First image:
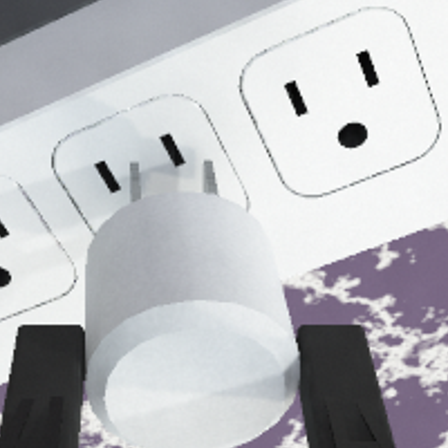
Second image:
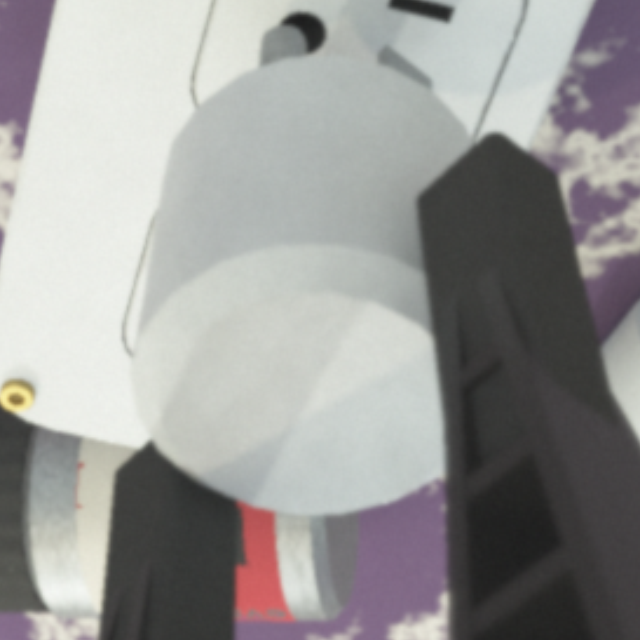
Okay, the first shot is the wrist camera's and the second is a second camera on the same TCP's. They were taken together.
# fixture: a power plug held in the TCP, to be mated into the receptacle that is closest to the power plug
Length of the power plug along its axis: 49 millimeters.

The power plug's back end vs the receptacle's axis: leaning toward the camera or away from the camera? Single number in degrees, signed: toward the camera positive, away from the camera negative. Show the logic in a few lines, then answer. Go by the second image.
If it were straight, the power plug would be seen about 31° from end-on
It's seen about 33° from end-on
Its back end leans 33 - 31 = 2° away from the camera, so its tip points toward the camera
=> -2
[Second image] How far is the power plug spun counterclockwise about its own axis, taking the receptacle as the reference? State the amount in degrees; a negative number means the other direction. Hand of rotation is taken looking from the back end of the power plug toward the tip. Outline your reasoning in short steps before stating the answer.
Across its tip, its midline runs from x=266, y=29 to x=384, y=118
Matched to the receptacle, that would run from x=250, y=55 to x=401, y=93
So it's rolled about 25° clockwise
=> -25
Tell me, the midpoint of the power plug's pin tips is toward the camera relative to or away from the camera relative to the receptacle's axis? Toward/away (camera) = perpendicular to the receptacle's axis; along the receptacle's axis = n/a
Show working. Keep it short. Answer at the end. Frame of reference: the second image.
The second image: tip at x=326, y=74, receptacle at x=355, y=47
The first image: tip at x=170, y=200, receptacle at x=152, y=185
Let g be the gap along the axis, d the offset away from the second image's camera, and s the offset to the right in the second image
s ≈ -3.0 mm
In the second image it looks 2.8 mm out along the axis: 0.5 g + 0.87 d + 0.01 s = 2.8
In the first image it looks 2.8 mm out along the axis: 0.55 g - 0.54 d - 0.64 s = 2.8
Solving: g = 3.1 mm, d = 1.5 mm
=> Away
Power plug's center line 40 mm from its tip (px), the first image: x=189, y=351
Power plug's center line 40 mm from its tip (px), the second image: x=315, y=334
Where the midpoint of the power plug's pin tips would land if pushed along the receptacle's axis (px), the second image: x=326, y=59
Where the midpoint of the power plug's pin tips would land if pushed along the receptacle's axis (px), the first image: x=170, y=191
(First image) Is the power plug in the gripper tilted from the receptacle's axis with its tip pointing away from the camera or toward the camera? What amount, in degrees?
Away, 1°
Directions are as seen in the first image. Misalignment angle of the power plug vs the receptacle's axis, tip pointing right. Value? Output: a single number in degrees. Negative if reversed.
-2
